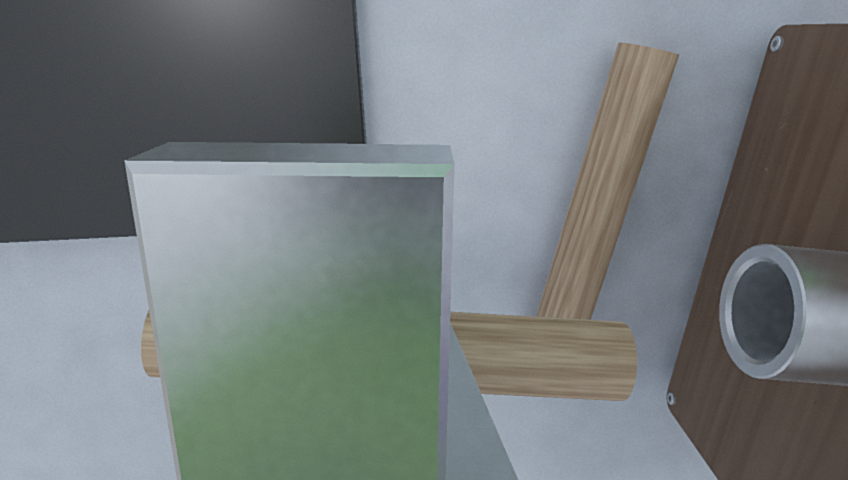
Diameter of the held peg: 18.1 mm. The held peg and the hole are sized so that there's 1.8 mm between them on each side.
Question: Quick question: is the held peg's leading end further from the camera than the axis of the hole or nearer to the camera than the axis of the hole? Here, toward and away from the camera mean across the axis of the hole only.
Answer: Further

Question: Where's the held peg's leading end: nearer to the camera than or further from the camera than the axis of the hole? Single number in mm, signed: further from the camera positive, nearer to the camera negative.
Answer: +10.6

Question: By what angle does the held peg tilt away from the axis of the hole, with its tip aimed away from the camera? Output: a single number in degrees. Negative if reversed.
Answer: 0

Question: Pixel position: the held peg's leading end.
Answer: (620, 360)

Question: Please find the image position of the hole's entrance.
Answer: (756, 310)

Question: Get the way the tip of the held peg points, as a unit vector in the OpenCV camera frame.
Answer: [1.00, 0.07, 0.06]

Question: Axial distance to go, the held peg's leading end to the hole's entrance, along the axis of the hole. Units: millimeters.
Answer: 25.6 mm

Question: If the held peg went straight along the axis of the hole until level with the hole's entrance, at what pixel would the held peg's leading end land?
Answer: (726, 369)

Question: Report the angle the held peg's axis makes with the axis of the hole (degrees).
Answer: 2°
